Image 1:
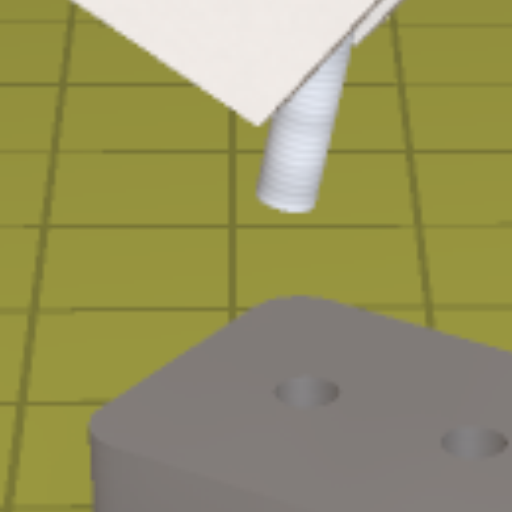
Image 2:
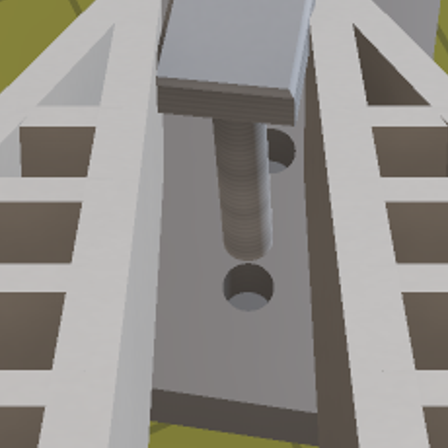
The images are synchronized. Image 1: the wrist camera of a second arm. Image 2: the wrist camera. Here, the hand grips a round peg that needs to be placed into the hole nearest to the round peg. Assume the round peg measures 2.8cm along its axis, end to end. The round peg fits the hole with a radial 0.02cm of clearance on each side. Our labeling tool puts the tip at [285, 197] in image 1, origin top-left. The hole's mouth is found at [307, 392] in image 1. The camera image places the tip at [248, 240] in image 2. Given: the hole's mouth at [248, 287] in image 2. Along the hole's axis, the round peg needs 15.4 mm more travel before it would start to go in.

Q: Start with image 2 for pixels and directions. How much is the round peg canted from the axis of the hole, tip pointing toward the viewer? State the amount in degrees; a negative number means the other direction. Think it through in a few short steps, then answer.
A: Tip at [248, 240]
20 mm back along its center line: [237, 98]
If it were straight, that would be at [249, 143]
The difference has a component of 47.4 px away from the viewer
At about 11.3 px/mm, that's 47.4 / 11.3 = 4.2 mm
Its upper end leans asin(4.2 / 20) = 12° that way, so its tip points toward the viewer
Final answer: 12
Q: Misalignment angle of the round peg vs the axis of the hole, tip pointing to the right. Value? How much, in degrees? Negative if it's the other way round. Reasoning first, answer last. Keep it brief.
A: Tip at [248, 240]
20 mm back along its center line: [237, 98]
If it were straight, that would be at [249, 143]
The difference has a component of 12.9 px to the left
At about 12.54 px/mm, that's 12.9 / 12.54 = 1.0 mm
Its upper end leans asin(1.0 / 20) = 3° that way, so its tip points to the right
Final answer: 3
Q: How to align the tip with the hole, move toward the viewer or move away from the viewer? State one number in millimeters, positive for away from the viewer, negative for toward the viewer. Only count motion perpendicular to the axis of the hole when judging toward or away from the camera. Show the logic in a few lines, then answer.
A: Image 2: tip at [248, 240], hole at [248, 287]
Image 1: tip at [285, 197], hole at [307, 392]
Let g be the gap along the axis, d the offset away from image 2's camera, and s the offset to the right in image 2
s ≈ -0.1 mm
In image 2 it looks 4.1 mm out along the axis: 0.36 g + 0.93 d = 4.1
In image 1 it looks 13.9 mm out along the axis: 0.88 g - 0.2 d - 0.42 s = 13.9
Solving: g = 15.4 mm, d = -1.6 mm
Final answer: 1.6
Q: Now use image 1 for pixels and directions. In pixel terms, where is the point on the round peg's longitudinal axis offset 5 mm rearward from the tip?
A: [299, 135]
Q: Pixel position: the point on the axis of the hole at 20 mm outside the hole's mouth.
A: [304, 141]
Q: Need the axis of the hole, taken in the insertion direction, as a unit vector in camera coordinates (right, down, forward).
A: [-0.05, 0.85, 0.52]
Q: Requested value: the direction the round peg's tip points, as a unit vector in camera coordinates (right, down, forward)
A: [-0.26, 0.81, 0.53]
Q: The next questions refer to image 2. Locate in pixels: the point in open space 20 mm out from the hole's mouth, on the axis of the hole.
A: [249, 202]
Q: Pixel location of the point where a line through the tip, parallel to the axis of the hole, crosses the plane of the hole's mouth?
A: [247, 302]
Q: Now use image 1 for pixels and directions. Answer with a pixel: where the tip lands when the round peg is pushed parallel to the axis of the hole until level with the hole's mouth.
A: [288, 387]
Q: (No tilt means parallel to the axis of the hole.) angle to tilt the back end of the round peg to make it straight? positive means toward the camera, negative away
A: -3°
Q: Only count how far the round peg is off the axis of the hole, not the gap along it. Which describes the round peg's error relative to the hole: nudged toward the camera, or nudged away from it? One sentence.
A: It's nudged away from the camera.
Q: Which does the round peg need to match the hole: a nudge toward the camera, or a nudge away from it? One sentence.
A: It needs a nudge toward the camera.
